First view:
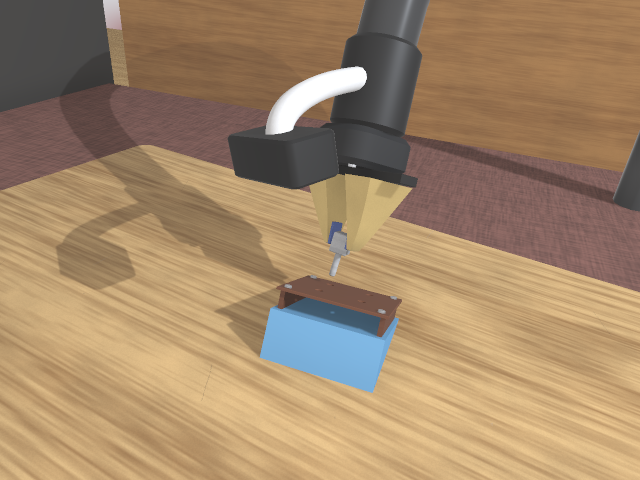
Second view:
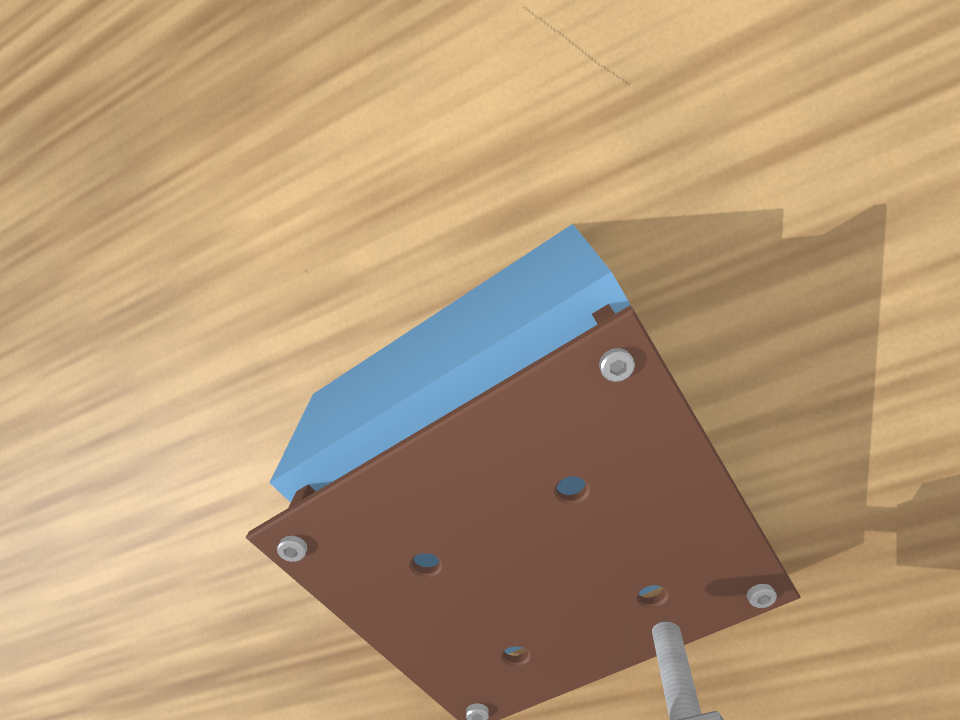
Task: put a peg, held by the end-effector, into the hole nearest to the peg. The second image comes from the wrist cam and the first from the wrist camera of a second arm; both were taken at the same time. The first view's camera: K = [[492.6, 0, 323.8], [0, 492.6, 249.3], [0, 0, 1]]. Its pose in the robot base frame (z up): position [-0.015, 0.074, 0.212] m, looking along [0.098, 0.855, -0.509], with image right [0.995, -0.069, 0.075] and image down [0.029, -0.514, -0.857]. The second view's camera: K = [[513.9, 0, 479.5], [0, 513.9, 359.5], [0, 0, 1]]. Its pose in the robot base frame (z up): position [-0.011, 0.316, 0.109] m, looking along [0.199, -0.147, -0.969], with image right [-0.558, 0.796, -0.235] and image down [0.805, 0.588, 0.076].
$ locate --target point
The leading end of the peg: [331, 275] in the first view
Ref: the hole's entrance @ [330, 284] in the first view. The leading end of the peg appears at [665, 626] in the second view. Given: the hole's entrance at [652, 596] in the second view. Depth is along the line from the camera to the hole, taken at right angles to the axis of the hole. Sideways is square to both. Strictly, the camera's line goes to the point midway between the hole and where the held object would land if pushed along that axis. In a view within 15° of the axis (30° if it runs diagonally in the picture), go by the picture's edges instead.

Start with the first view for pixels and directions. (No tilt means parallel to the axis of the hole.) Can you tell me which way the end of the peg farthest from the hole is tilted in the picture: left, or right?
Right
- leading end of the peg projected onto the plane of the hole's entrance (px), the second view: [653, 593]
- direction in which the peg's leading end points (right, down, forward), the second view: [0.12, -0.44, 0.89]
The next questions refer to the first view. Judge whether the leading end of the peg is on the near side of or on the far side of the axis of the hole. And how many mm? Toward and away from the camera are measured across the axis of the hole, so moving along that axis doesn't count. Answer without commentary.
0.5 mm to the near side
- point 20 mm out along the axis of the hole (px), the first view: [336, 256]
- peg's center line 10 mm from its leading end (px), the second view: [679, 690]
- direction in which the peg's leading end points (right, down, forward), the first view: [-0.29, 0.94, 0.19]
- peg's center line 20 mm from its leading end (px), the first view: [340, 248]
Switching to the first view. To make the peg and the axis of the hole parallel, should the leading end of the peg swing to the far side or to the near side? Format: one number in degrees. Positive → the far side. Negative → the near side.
-4.2
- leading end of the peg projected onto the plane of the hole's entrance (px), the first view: [329, 284]
